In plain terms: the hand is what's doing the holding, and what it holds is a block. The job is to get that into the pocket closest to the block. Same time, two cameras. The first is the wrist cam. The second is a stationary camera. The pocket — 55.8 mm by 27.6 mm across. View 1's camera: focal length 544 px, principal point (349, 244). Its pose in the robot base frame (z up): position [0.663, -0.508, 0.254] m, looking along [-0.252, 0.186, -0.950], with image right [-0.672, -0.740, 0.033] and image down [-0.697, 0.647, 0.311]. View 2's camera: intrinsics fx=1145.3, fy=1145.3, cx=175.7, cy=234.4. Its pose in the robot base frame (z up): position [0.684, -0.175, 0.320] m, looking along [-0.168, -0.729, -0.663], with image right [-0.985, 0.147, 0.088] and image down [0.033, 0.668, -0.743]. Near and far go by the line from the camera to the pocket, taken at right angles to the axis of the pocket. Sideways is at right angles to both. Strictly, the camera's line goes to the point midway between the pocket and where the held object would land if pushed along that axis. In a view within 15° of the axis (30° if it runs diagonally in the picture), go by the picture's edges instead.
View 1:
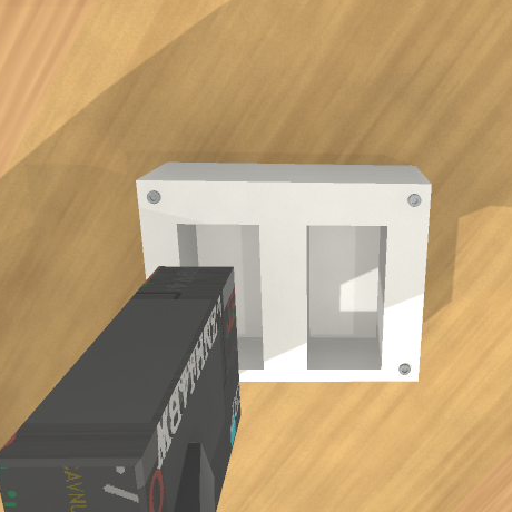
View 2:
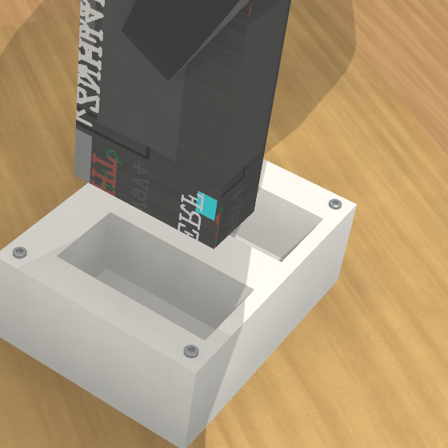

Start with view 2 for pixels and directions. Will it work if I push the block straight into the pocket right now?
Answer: Yes. It's lined up and straight, so slide it straight in.
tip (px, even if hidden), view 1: (202, 342)
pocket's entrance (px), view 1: (222, 300)
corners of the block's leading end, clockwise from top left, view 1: (162, 268), (231, 268), (238, 411), (175, 411)
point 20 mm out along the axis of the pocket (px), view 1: (210, 325)
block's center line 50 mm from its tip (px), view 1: (149, 456)
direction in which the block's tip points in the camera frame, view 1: [-0.03, -0.31, 0.95]
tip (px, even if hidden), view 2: (163, 195)
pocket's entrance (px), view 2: (155, 272)
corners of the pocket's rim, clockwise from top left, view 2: (56, 256), (110, 212), (254, 289), (204, 340)
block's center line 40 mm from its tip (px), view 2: (175, 80)
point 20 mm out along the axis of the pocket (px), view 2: (160, 224)
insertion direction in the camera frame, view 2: [-0.09, 0.74, 0.66]
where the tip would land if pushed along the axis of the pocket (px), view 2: (154, 272)
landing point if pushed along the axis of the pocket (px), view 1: (222, 300)
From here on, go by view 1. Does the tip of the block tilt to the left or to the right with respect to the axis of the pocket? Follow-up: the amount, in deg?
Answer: 0 degrees
